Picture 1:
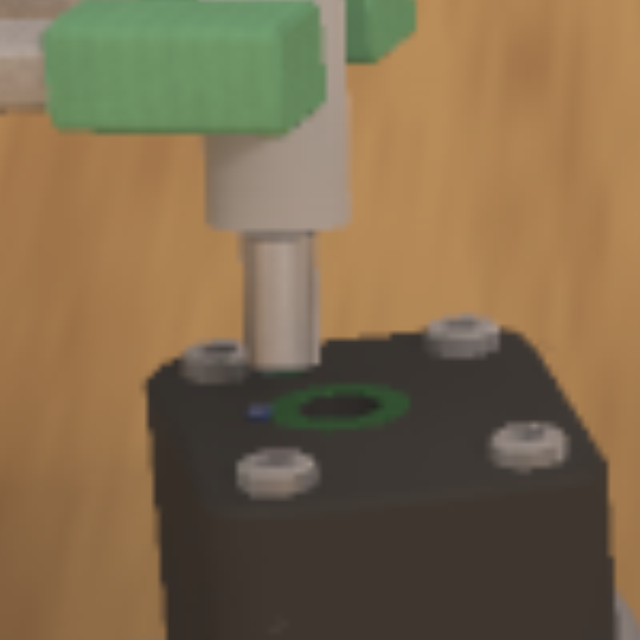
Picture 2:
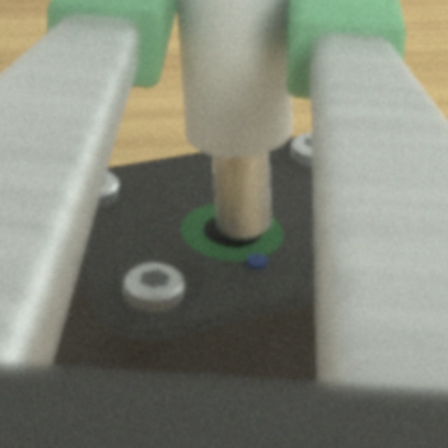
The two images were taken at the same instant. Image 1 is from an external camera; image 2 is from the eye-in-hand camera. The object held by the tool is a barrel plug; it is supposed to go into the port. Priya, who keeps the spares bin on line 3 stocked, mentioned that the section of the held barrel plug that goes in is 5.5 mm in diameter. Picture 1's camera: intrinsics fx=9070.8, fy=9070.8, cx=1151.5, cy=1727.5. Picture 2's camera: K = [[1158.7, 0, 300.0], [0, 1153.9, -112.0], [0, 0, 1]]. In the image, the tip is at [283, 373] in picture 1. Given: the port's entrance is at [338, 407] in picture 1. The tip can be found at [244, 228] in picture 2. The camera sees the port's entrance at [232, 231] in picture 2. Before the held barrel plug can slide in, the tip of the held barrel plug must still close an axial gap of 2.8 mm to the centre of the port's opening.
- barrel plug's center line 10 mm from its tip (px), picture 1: [278, 235]
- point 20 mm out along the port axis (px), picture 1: [319, 139]
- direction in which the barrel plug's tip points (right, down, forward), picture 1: [0.00, 0.95, 0.32]
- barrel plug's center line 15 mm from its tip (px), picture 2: [237, 92]
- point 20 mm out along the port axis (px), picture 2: [250, 54]
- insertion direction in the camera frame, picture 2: [-0.11, 0.95, 0.28]
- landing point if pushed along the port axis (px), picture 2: [241, 252]
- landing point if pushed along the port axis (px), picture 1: [286, 410]
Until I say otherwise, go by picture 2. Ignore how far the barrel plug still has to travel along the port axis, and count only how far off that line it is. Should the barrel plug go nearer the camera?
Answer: No
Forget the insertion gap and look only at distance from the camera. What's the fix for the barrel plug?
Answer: Move it away from the camera.
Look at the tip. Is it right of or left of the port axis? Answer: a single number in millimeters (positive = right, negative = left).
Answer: 1.2
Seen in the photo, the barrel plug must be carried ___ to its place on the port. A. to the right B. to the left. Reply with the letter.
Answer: B
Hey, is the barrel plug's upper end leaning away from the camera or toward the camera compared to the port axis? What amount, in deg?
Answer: toward, 0.5°
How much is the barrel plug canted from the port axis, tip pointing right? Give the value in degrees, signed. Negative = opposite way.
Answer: 7.9
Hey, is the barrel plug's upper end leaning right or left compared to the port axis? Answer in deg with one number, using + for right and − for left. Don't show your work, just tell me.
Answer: -7.9
